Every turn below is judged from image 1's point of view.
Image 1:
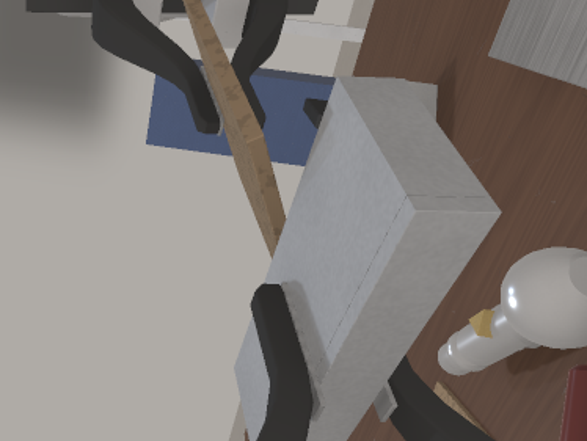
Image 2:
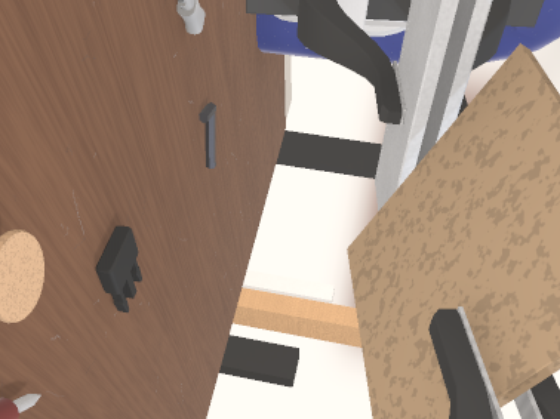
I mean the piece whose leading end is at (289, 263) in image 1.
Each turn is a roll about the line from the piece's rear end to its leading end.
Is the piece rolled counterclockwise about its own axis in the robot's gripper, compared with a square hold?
yes

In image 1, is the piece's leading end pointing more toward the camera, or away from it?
toward

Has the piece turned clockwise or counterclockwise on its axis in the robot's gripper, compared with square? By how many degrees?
counterclockwise, 26.8°
